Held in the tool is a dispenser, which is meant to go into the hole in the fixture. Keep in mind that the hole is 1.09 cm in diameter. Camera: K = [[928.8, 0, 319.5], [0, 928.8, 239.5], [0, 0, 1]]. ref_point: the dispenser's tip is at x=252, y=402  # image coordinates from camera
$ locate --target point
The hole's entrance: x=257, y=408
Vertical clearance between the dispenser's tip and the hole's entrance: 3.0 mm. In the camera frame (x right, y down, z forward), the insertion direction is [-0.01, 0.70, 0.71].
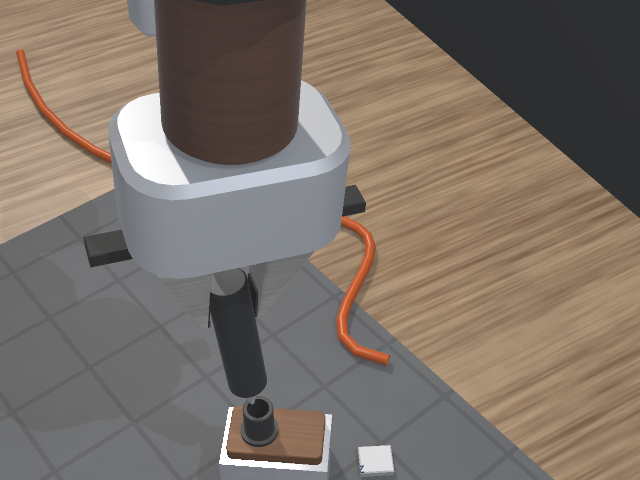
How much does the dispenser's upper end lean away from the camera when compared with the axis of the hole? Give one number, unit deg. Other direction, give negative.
0
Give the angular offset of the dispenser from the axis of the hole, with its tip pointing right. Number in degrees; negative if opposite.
5
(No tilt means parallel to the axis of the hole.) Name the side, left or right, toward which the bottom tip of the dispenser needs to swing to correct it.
left
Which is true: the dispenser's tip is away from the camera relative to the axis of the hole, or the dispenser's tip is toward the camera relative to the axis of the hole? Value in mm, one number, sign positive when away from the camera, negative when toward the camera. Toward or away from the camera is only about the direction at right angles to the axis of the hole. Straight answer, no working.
2
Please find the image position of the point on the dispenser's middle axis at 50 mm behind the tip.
x=238, y=338
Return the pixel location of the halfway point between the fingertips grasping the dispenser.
x=229, y=312
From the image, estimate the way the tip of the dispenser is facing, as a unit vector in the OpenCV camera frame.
[0.07, 0.69, 0.72]
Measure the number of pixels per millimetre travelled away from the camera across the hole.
1.7
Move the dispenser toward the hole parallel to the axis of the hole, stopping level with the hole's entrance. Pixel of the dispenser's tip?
x=252, y=406
